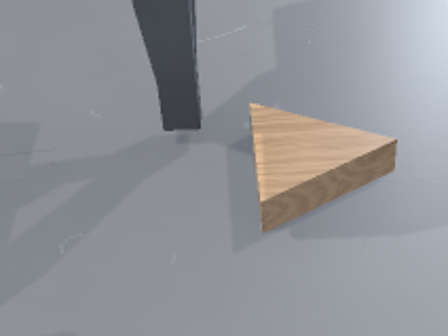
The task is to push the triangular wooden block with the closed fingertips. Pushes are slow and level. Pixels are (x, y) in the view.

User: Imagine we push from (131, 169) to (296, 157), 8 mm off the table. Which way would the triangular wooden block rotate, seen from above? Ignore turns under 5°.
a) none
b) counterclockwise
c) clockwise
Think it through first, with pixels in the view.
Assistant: In the view, it goes mostly right.
The center of mass is at (302, 161).
The push's line passes through the center of mass.
Pushing right, through the center of mass, slides it with almost no turn.
Answer: a
